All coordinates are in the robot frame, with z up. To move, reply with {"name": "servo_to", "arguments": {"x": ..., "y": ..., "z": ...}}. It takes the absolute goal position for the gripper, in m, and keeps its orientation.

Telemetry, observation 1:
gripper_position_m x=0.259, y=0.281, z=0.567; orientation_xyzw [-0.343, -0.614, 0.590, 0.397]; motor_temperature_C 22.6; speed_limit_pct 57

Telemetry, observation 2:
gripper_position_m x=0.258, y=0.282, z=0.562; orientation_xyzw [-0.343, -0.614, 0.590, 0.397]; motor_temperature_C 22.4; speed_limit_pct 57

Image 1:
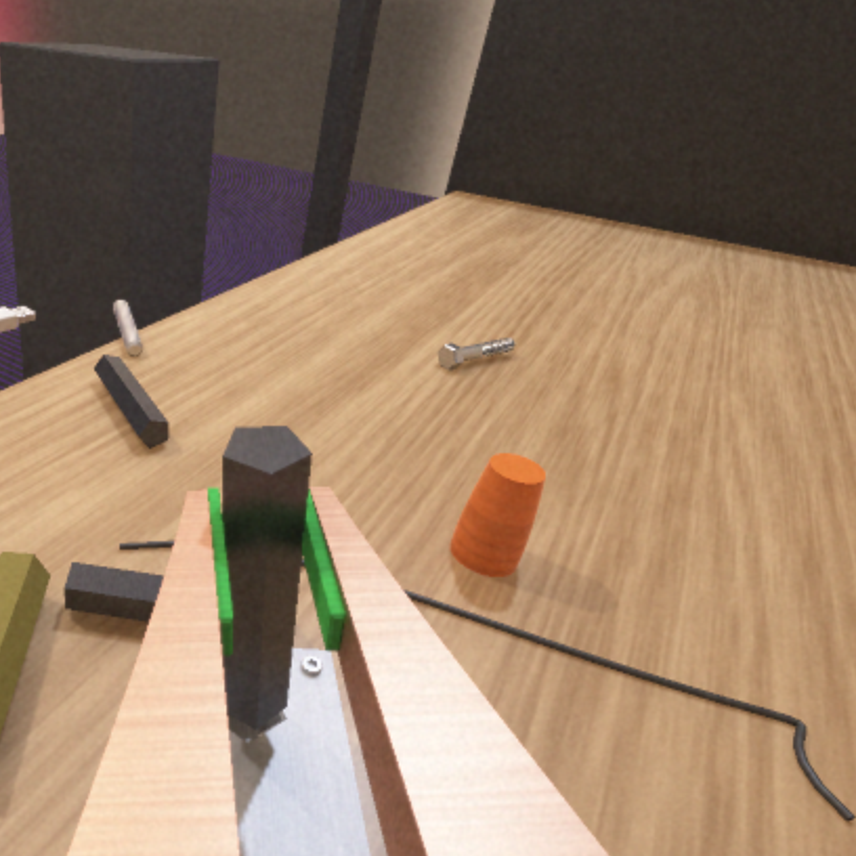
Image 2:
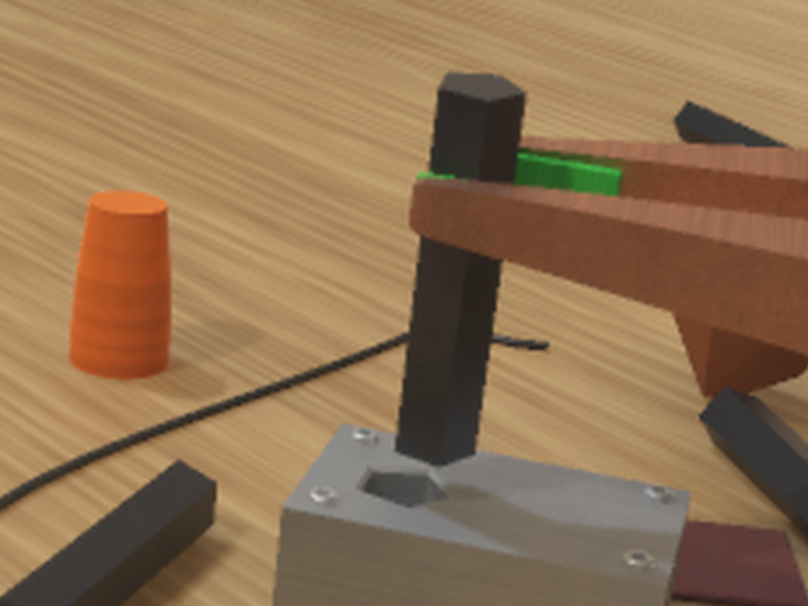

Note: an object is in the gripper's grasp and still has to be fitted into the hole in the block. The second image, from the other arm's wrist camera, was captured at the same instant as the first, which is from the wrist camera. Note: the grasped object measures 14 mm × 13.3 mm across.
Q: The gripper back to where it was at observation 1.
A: {"name": "servo_to", "arguments": {"x": 0.259, "y": 0.281, "z": 0.567}}
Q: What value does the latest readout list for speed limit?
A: 57%
